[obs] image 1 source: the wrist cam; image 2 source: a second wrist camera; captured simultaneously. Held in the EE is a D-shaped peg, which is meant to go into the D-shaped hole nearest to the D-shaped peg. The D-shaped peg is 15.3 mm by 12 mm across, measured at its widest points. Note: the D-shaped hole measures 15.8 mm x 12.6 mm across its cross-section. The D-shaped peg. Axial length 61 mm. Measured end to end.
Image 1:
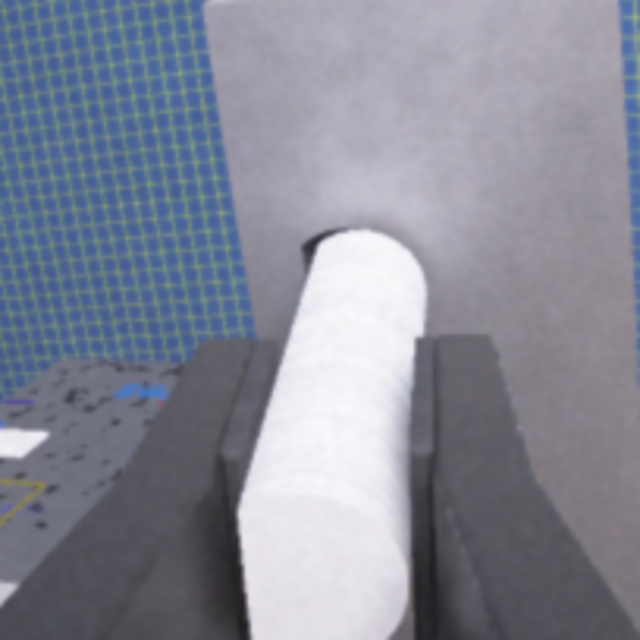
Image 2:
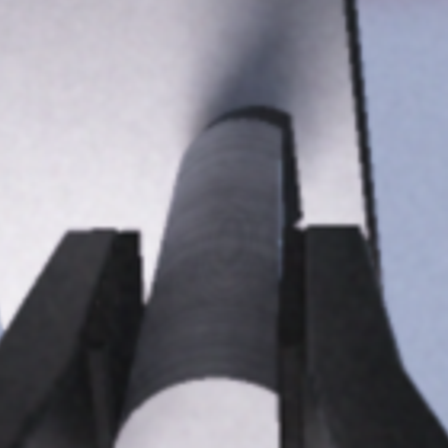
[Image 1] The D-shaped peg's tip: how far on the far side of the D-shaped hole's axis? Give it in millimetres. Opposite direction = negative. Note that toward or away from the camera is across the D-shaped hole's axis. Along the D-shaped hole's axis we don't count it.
-0.9
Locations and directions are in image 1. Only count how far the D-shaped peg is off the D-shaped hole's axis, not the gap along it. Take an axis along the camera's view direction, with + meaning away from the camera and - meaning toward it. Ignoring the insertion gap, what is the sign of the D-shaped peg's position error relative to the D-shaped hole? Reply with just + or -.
-
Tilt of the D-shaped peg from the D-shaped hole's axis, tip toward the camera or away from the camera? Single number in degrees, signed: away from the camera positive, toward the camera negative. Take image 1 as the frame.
0
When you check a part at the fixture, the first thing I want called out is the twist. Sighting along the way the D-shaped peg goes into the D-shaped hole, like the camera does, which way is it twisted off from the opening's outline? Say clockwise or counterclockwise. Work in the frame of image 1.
clockwise
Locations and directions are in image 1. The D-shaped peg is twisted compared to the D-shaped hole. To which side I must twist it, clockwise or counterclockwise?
Counterclockwise
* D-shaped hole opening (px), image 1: (347, 292)
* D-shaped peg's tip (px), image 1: (359, 294)
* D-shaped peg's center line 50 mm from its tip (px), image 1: (318, 510)
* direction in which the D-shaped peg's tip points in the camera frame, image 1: [-0.04, -0.53, 0.85]
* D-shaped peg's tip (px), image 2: (243, 183)
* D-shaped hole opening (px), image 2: (257, 171)
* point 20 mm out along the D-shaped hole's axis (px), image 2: (251, 237)
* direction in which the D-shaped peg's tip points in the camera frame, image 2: [-0.07, -0.53, 0.85]
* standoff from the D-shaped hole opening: 2.3 mm
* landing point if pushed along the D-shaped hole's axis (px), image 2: (244, 176)
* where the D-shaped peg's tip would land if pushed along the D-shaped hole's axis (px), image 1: (360, 288)
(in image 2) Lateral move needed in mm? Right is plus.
1.5 mm
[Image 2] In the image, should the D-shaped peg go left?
No
